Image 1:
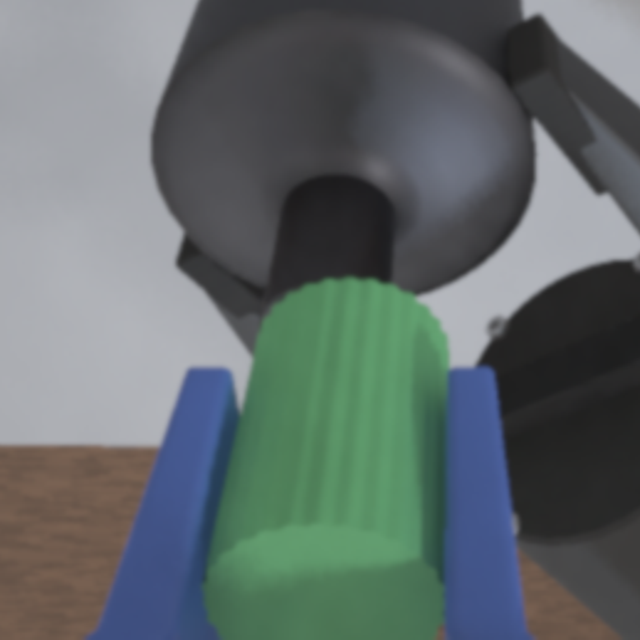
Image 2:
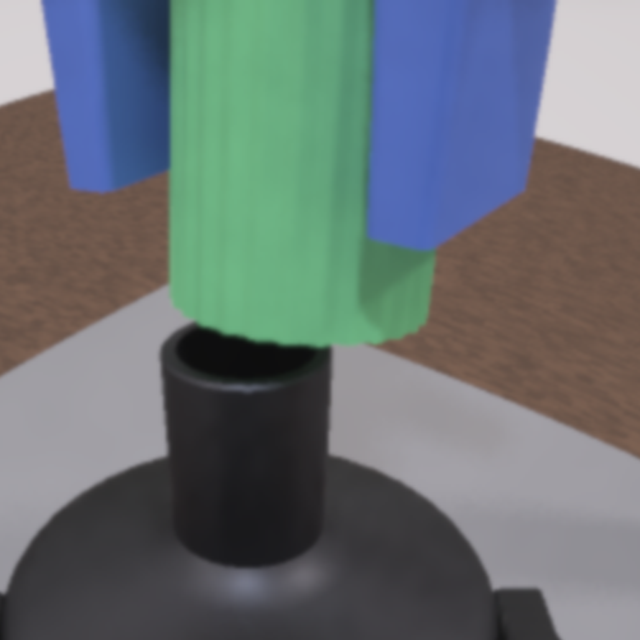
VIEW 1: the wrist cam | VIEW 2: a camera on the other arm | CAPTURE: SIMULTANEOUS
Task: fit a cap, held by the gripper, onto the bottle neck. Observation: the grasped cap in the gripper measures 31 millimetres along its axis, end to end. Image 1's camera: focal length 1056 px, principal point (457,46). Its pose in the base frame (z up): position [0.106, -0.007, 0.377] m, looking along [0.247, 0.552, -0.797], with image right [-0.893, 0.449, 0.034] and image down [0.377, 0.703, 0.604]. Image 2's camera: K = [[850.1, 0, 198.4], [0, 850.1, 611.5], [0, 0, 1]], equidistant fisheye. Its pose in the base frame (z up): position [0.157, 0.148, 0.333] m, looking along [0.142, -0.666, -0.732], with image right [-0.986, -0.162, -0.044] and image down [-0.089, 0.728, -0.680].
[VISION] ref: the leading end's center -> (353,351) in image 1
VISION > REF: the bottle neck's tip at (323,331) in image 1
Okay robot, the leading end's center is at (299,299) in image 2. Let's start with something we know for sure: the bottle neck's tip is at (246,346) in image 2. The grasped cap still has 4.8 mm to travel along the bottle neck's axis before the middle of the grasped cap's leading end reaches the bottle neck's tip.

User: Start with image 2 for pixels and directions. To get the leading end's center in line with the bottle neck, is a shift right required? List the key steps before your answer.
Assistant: Leading end at (299,299), bottle neck at (246,346)
Gap along the axis ≈ 4.8 mm
Pushed straight on, it lands at (298,348)
Its miss has a component of 52.3 px right
Scale that way ≈ 11.09 px/mm
Offset = 52.3 / 11.09 = 4.7 mm
Final answer: no

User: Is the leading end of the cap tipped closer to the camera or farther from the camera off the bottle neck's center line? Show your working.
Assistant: If it were straight, the cap would be seen about 67° from end-on
It's seen about 72° from end-on
Its rear end leans 72 - 67 = 5° farther from the camera, so its leading end points closer to the camera
Final answer: closer

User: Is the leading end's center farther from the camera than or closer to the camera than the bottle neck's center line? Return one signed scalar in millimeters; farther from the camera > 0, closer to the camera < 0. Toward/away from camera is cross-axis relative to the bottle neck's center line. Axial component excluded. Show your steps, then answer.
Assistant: Image 2: leading end at (299,299), bottle neck at (246,346)
Image 1: leading end at (353,351), bottle neck at (323,331)
Let g be the gap along the axis, d the offset away from image 2's camera, and s the offset to the right in image 2
s ≈ 4.7 mm
In image 2 it looks 4.1 mm out along the axis: 0.9 g + 0.44 d - 0.01 s = 4.1
In image 1 it looks 1.9 mm out along the axis: 0.77 g - 0.48 d - 0.42 s = 1.9
Solving: g = 4.8 mm, d = -0.4 mm
Final answer: -0.4

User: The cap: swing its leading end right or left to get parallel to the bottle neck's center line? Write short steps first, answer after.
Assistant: Leading end at (299,299)
20 mm back along its center line: (312,72)
If it were straight, that would be at (300,74)
The difference has a component of 13.5 px right
At about 12.75 px/mm, that's 13.5 / 12.75 = 1.1 mm
Its rear end leans asin(1.1 / 20) = 3° that way, so its leading end points left
Final answer: right
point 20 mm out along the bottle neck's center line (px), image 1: (304,480)
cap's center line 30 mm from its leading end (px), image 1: (326,591)
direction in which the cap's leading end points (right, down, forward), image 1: [0.00, -0.49, 0.87]
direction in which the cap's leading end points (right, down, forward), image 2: [-0.01, 0.77, 0.64]
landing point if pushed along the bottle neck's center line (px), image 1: (356,319)
